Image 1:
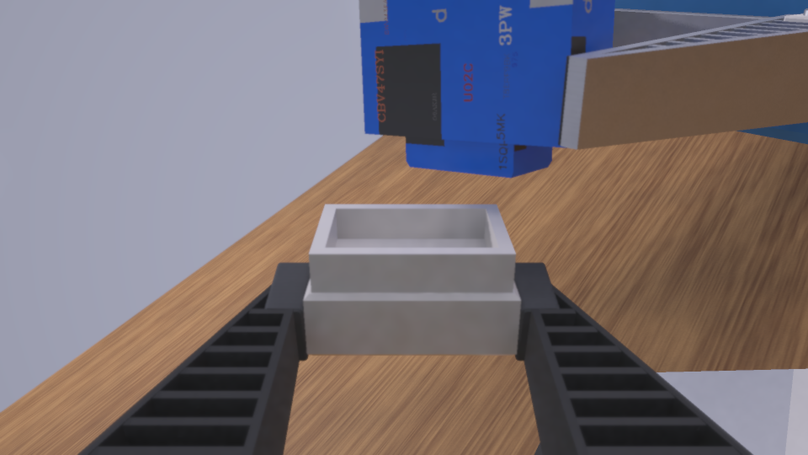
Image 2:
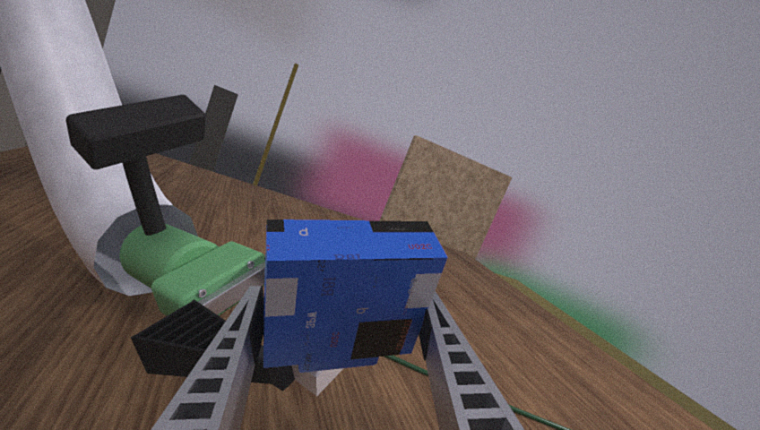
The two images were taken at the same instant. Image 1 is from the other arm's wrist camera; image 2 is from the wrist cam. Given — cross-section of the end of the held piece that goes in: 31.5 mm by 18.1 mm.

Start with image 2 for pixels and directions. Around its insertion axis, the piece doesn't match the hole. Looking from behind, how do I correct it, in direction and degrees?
Counter-clockwise by 41°
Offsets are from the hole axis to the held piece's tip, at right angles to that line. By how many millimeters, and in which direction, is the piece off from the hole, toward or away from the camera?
27 mm toward the camera
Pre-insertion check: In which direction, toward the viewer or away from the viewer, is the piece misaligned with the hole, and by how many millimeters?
Toward the viewer, 27 mm
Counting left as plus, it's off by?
-5 mm
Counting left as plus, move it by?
5 mm
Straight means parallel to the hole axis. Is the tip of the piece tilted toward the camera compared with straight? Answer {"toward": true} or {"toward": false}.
{"toward": false}
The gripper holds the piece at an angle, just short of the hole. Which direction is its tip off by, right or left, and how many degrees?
Left, 7 degrees
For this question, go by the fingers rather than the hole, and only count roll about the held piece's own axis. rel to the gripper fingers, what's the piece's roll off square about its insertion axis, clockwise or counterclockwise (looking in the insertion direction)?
counterclockwise
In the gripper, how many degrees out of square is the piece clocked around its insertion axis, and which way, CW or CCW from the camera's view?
10° CCW
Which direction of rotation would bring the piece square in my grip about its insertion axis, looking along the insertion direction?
Clockwise
